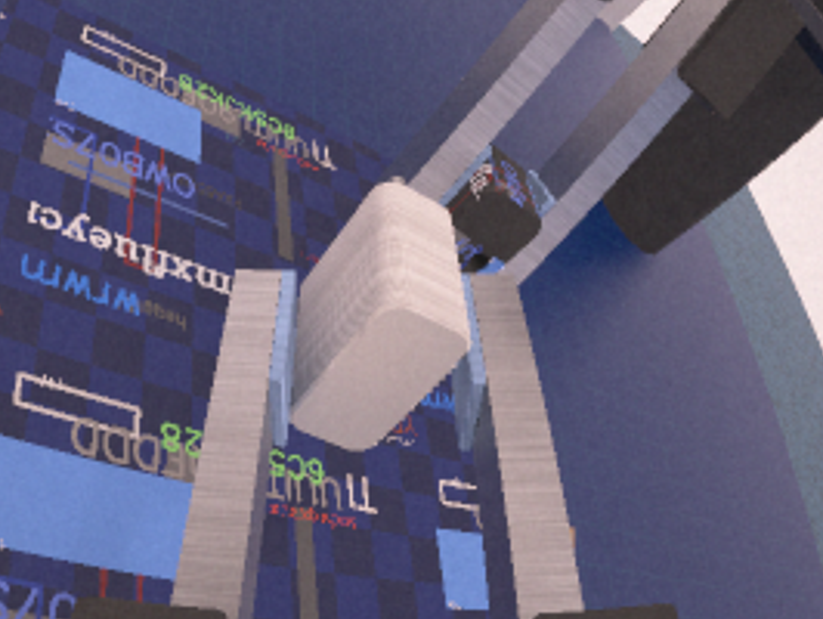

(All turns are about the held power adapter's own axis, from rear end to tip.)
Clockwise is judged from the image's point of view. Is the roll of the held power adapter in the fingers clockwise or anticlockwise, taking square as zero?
clockwise
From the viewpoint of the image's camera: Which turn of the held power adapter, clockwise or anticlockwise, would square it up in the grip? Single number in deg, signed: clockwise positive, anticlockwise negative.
-30
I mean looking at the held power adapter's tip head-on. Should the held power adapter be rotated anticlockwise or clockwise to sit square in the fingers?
clockwise
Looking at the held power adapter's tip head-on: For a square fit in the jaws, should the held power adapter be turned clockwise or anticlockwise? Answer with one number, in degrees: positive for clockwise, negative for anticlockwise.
30
